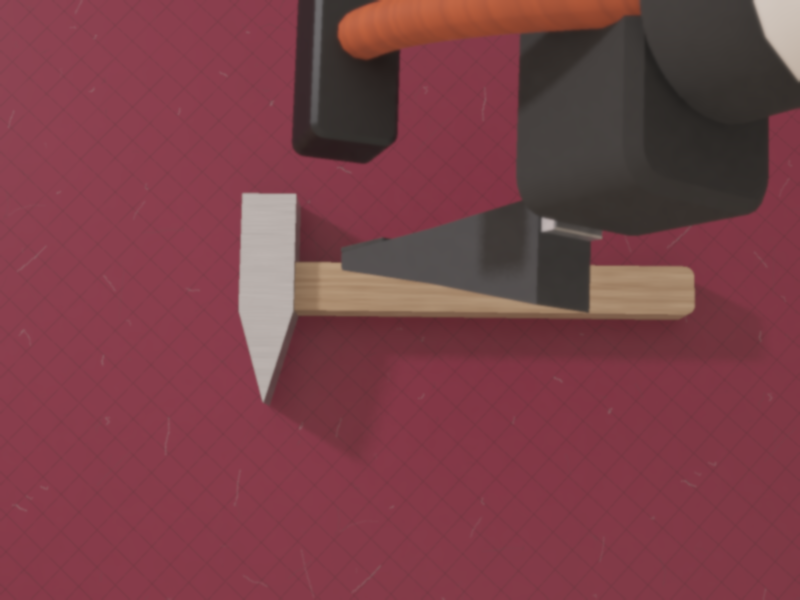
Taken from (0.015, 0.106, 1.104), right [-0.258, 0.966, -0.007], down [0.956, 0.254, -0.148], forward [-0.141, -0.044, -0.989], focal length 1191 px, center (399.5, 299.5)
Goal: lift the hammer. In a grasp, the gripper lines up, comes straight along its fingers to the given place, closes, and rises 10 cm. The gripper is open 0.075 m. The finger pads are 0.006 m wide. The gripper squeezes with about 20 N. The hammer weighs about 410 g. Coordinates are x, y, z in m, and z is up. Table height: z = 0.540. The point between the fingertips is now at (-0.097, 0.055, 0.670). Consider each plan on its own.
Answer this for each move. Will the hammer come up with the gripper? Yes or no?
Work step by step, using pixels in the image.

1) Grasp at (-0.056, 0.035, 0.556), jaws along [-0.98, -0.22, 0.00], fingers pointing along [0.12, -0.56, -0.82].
Open fingertips: (293, 370) and (302, 211)
Their height above the table: 0.016 m
Way in: clear.
The fingers overlap it by 0.005 m from their tips.
Width at the pads: 0.022 m
Once gripped, the pads press on it head-on.
Weight: about 410 g
Center of mass: (295, 281)
The pads can hold that.
Answer: Yes

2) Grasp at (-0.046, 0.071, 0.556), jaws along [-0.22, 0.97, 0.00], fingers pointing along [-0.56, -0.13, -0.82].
Open fingertips: (287, 328) and (448, 333)
Their height above the table: 0.016 m
Way in: a finger hits the hammer at (281, 345).
Answer: No

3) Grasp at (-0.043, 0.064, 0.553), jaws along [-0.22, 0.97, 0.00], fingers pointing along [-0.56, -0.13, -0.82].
Open fingertips: (271, 331) and (432, 336)
Their height above the table: 0.013 m
Way in: a finger hits the hammer at (264, 351).
Answer: No
